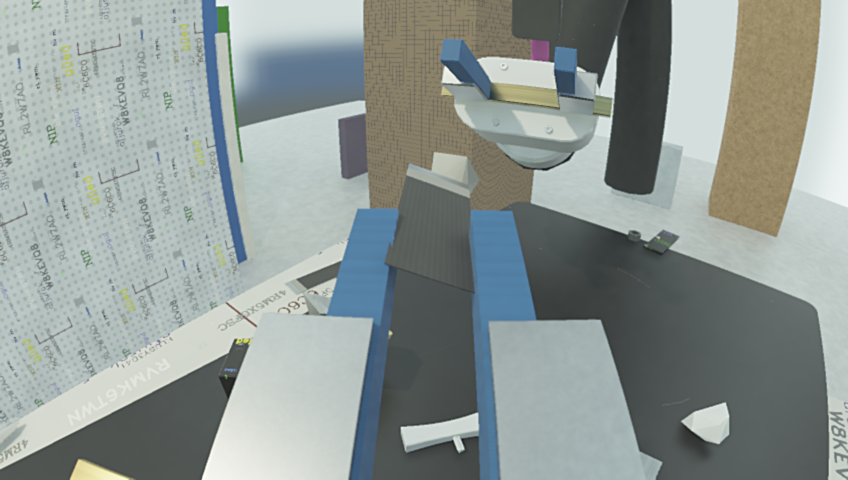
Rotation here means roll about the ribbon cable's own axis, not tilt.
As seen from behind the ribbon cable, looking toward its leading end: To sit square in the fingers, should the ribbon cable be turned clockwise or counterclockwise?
counterclockwise
